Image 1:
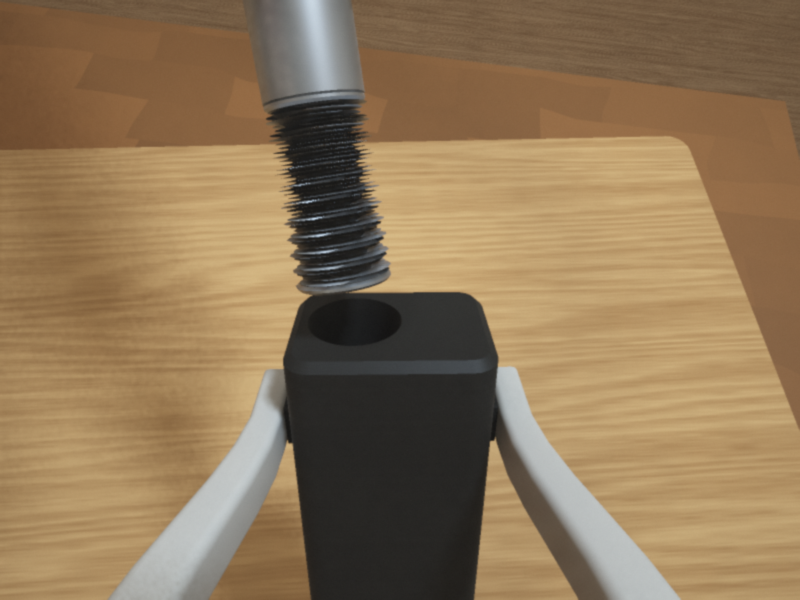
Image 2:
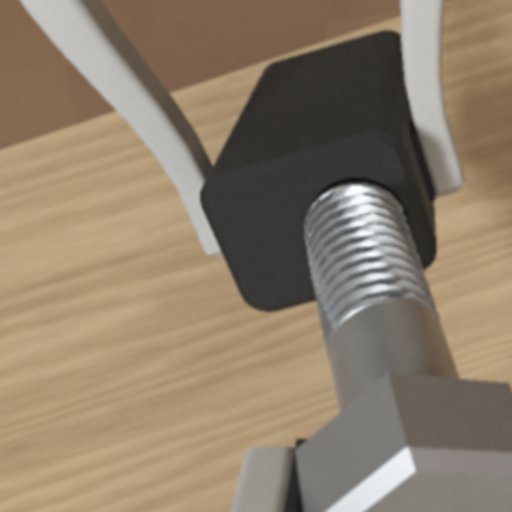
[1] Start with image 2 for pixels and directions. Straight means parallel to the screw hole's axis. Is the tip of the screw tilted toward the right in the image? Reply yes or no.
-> no

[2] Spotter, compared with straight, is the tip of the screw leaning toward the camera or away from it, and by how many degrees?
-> Toward the camera, 9°

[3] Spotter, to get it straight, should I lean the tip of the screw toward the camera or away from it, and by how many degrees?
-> Away from the camera, 9°

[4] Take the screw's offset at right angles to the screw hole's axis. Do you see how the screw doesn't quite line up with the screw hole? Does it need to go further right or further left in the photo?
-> It needs to go further right.

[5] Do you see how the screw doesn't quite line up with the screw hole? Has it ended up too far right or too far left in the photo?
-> It's ended up too far left.

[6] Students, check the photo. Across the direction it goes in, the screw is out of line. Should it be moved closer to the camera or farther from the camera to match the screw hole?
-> Farther
